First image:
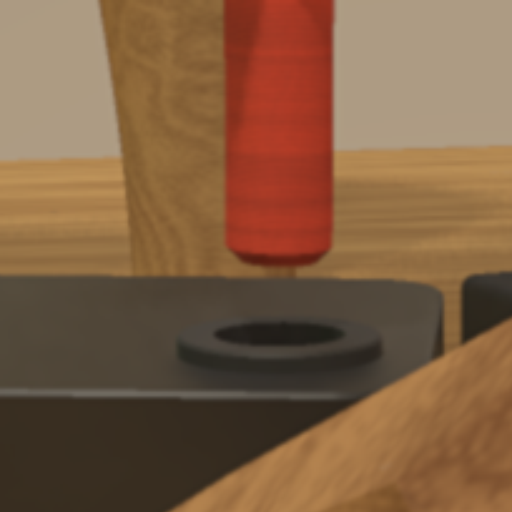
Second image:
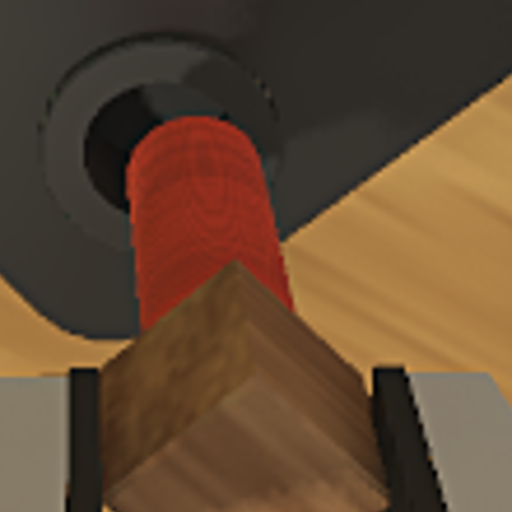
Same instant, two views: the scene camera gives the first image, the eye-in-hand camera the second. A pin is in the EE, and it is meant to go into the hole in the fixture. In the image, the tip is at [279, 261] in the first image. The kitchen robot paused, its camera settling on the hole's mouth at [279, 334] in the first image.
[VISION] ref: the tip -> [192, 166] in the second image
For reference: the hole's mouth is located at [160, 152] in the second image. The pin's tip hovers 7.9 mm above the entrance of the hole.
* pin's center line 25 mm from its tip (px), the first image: [279, 43]
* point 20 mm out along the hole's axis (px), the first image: [276, 161]
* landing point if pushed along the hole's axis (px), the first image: [280, 328]
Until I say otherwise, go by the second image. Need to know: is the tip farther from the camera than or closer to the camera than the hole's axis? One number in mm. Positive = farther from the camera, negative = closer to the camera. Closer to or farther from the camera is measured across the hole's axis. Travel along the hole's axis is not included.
-2.4
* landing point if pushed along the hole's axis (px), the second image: [188, 128]
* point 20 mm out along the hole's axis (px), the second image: [170, 257]
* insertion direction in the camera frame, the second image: [0.00, -0.38, 0.93]
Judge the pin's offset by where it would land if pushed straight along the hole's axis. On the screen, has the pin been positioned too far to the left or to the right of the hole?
It has been positioned too far to the right.
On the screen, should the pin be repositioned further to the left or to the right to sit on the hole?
It should be repositioned further to the left.
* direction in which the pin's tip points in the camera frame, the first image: [-0.02, 0.94, 0.34]
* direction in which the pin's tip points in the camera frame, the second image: [-0.02, -0.38, 0.92]
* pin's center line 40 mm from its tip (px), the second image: [236, 427]
